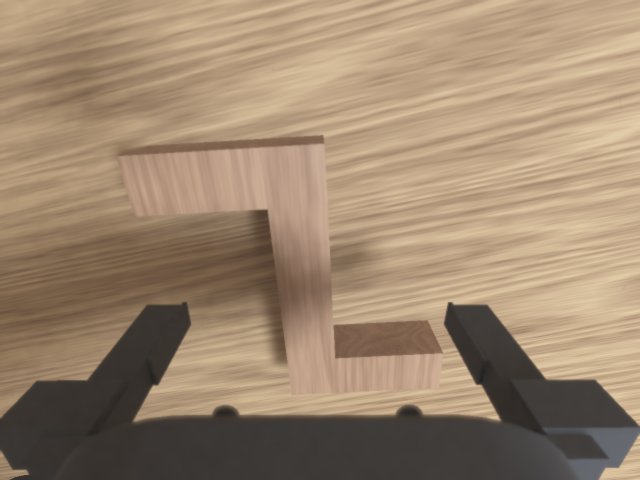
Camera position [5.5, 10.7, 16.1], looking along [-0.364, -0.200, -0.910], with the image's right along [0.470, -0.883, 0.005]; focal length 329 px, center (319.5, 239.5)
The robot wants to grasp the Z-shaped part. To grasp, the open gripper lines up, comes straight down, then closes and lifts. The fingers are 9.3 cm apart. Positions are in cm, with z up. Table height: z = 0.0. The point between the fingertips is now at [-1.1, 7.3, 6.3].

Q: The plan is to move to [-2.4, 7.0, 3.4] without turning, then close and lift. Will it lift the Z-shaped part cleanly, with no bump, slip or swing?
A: No

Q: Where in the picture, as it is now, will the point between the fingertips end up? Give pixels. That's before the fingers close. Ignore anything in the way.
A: [309, 297]
